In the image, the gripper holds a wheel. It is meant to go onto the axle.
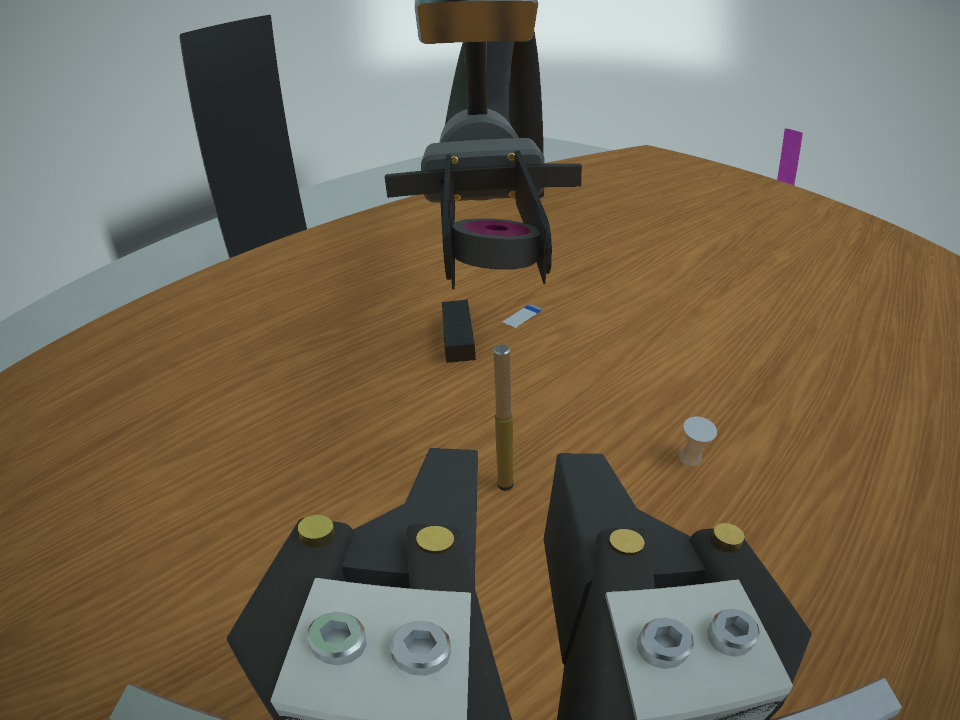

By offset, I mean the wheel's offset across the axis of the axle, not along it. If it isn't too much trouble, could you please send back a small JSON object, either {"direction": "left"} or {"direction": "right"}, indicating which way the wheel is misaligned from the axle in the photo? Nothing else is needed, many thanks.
{"direction": "left"}
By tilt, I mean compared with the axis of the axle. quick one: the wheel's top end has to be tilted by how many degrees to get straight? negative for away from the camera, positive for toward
+7°
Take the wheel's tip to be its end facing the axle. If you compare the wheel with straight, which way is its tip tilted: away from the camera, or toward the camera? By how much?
Toward the camera, 7 degrees
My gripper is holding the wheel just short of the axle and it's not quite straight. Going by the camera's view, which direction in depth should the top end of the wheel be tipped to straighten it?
Toward the camera
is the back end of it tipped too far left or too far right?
right
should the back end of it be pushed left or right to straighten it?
left
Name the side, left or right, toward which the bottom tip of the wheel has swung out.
left
